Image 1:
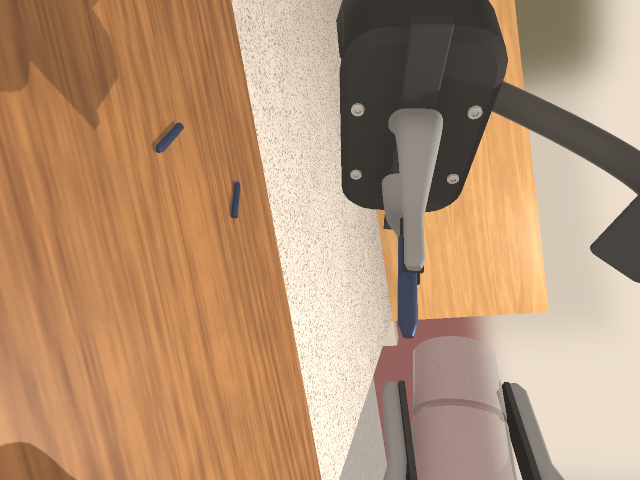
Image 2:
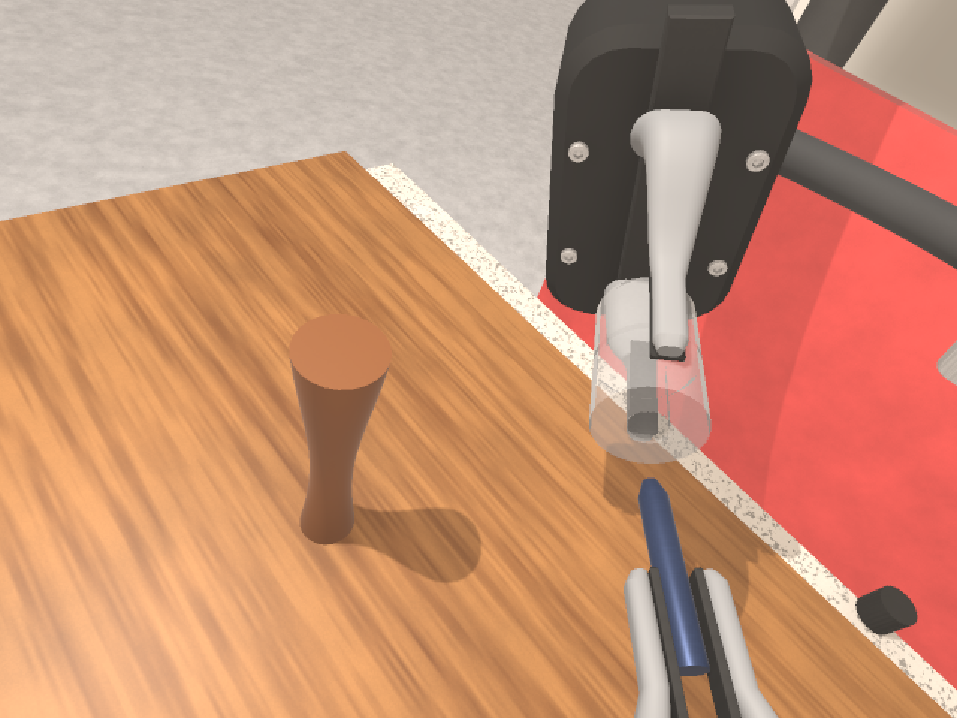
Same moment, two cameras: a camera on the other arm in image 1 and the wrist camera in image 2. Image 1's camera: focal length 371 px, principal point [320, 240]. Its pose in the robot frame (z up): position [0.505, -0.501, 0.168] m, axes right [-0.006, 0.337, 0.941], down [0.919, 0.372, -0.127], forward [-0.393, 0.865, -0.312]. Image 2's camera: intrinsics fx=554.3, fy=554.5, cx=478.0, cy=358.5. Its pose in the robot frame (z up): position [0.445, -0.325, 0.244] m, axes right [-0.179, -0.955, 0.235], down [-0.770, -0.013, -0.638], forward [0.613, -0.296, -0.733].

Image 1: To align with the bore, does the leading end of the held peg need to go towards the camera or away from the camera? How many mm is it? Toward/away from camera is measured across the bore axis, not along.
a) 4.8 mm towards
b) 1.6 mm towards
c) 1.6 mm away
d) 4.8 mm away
d
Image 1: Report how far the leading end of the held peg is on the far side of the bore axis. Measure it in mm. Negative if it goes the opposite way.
-4.8
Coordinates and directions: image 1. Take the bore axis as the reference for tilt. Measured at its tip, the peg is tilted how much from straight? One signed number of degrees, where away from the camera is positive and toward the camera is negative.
+10°
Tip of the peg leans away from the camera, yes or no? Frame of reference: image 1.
Yes
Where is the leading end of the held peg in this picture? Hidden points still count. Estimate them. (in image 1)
[408, 336]
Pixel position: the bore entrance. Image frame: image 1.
[453, 356]
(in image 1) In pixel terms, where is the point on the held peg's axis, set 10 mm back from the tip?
[407, 304]
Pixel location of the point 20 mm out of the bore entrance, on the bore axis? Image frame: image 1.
[448, 298]
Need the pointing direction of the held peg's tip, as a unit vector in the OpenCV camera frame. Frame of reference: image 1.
[-0.12, 0.82, -0.56]
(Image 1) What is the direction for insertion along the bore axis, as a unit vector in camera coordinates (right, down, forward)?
[-0.17, 0.71, -0.68]
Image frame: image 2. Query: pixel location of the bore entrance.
[648, 427]
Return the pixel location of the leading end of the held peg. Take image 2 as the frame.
[649, 481]
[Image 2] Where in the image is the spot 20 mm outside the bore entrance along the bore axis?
[651, 521]
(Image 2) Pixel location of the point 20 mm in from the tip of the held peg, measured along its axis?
[671, 581]
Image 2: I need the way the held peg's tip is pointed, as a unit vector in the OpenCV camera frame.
[0.03, -0.72, 0.69]
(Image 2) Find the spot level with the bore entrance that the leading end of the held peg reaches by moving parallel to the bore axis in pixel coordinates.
[649, 469]
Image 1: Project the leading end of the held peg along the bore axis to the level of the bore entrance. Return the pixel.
[407, 346]
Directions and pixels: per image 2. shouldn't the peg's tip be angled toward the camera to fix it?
no
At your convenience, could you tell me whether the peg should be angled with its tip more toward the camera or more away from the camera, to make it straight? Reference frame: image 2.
Away
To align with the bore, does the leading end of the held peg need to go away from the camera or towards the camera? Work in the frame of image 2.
towards
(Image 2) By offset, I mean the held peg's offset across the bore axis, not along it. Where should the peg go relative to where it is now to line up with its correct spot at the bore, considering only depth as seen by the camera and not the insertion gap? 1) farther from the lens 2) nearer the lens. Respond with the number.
2
